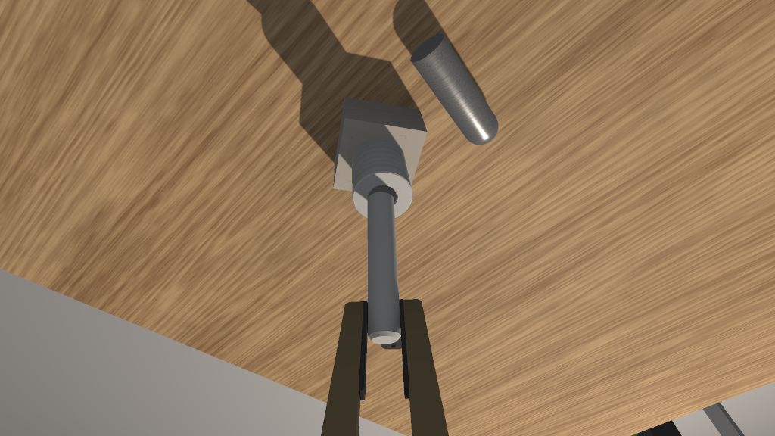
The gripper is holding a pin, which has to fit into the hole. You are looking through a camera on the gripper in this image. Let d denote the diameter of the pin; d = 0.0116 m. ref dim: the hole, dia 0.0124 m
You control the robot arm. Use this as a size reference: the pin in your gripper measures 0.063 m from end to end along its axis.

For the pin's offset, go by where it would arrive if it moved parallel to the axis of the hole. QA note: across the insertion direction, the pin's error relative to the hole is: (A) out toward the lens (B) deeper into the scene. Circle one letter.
A

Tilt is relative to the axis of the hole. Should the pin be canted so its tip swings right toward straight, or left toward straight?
Left

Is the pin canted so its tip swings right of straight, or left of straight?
Right

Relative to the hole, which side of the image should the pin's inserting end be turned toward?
Left

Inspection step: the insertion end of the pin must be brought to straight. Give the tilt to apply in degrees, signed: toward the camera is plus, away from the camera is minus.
-16.6°

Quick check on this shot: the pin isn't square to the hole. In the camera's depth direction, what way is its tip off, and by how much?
Toward the camera, 16.6°

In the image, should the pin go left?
No

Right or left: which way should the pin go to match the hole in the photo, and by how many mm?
Right, 1 mm
